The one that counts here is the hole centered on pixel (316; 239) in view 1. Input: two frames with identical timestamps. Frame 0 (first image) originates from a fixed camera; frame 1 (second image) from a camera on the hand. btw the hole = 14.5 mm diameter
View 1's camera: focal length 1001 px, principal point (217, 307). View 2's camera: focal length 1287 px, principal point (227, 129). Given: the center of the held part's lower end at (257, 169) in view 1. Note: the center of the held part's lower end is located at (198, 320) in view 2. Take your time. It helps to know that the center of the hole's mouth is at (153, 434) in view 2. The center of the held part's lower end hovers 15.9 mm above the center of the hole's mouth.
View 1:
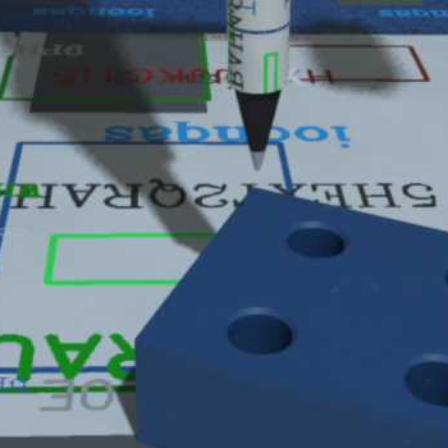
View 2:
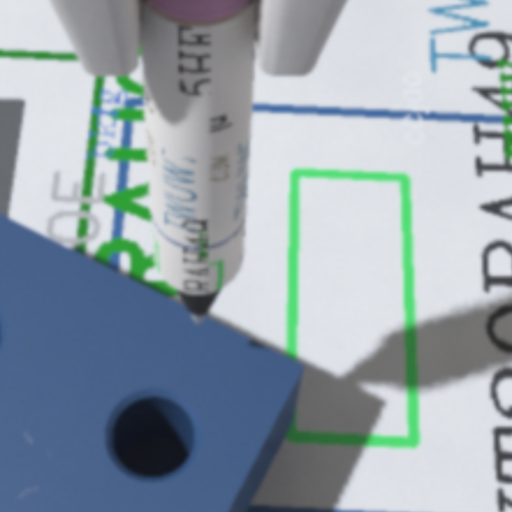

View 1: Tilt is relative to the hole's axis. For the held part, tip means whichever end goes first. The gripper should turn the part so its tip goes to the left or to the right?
So the tip goes to the left.
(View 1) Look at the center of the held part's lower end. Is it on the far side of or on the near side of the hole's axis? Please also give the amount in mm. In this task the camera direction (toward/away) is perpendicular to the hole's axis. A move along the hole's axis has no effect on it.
Far side, 4.8 mm
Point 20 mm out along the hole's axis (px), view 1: (323, 168)
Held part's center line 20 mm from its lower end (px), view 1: (258, 94)
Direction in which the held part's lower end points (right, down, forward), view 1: [0.02, 0.79, 0.61]
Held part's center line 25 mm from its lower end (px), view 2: (198, 248)
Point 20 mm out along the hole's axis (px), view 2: (149, 394)
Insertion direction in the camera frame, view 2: [-0.02, 0.52, 0.85]
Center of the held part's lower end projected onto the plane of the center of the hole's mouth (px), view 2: (198, 354)
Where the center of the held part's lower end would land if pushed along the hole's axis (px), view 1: (254, 224)
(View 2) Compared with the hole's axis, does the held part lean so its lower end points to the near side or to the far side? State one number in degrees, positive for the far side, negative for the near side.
-3
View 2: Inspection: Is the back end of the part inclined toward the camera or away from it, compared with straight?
The back end is inclined 3° away from the camera.
